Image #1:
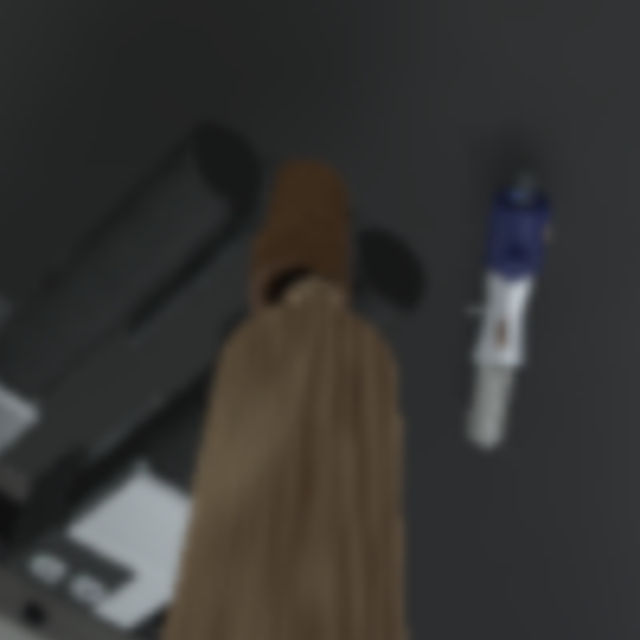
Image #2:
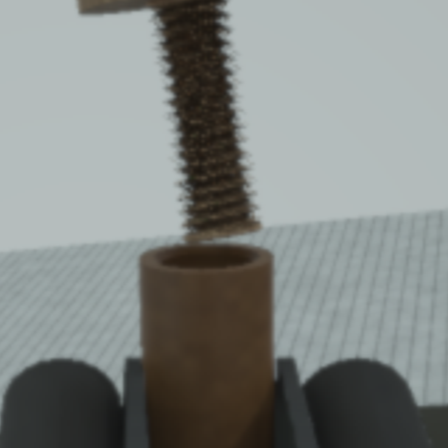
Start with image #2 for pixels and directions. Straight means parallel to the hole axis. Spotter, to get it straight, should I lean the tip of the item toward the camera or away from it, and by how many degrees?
Away from the camera, 8.1°
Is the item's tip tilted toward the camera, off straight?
Yes.
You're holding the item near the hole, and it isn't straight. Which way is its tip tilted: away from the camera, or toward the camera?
toward
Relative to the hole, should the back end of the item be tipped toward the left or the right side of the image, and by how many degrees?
Toward the right side, 7.7 degrees
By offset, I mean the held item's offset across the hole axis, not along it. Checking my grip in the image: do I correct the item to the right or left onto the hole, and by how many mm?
Left, 1.6 mm
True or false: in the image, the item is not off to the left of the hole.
True
